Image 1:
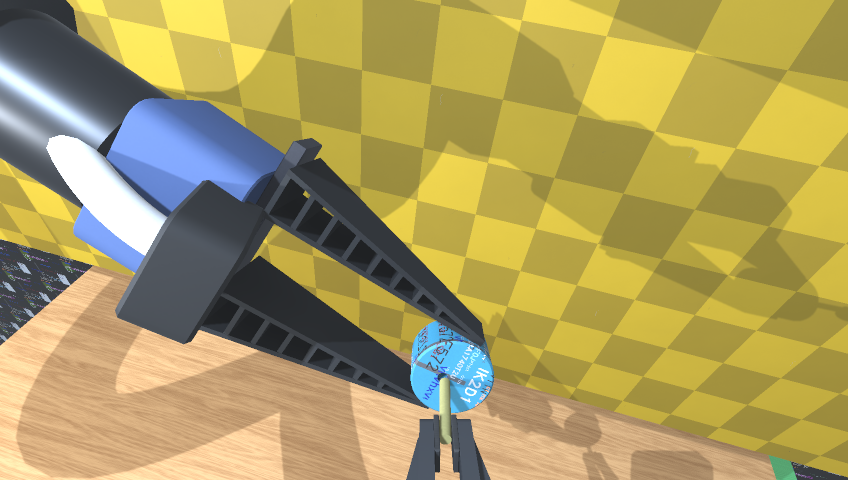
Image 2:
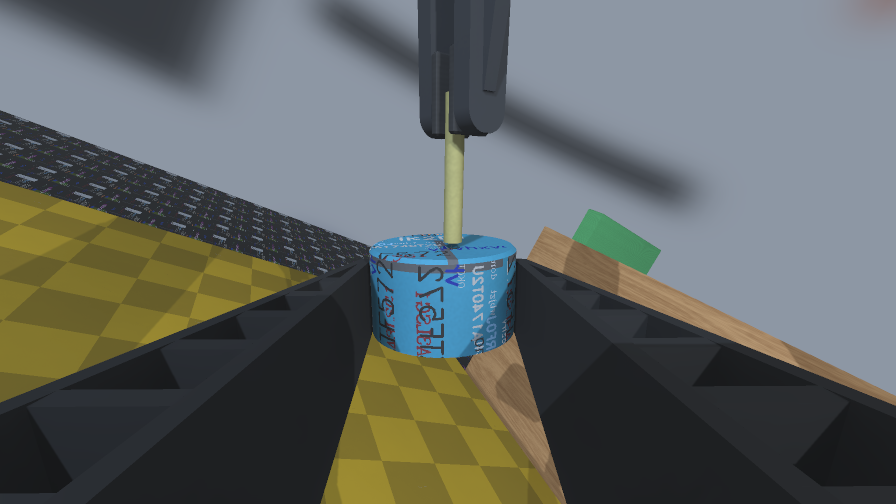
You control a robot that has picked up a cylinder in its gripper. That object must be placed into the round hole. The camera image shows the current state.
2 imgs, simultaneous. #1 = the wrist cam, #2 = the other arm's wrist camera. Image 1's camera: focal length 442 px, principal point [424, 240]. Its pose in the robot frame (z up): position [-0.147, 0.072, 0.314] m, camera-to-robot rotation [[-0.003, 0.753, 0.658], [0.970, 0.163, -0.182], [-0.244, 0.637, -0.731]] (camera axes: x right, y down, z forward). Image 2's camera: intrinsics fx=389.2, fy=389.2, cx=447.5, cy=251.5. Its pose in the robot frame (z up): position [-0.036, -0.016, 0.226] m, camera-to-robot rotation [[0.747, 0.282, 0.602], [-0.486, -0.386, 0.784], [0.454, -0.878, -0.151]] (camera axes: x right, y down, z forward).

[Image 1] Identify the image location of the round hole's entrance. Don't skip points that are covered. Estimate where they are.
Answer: [442, 377]

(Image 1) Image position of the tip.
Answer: [444, 382]

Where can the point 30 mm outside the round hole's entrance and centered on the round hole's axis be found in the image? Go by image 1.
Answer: [446, 428]

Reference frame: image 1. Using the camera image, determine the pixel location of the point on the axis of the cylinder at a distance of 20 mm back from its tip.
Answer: [445, 414]

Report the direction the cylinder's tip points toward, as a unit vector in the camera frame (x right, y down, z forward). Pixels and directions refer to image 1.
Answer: [0.04, -0.30, 0.95]

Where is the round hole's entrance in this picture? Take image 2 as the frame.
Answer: [450, 247]

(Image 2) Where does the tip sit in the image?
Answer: [452, 241]

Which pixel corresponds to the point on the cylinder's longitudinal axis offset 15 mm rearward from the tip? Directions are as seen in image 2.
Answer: [454, 177]

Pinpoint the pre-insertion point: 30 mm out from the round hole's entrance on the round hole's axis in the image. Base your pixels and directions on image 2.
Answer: [449, 111]

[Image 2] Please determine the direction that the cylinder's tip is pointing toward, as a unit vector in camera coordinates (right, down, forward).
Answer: [-0.02, 0.97, 0.23]

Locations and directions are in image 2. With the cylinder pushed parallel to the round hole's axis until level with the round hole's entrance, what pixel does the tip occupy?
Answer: [452, 246]

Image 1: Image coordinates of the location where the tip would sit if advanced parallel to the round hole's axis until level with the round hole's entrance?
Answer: [444, 380]

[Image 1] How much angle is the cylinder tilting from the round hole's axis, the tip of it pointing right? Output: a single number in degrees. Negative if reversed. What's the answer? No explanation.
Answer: 2

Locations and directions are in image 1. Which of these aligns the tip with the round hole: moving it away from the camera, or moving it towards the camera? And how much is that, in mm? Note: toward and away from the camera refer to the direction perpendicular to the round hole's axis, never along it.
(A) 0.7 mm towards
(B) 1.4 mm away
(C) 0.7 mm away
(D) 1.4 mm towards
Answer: D
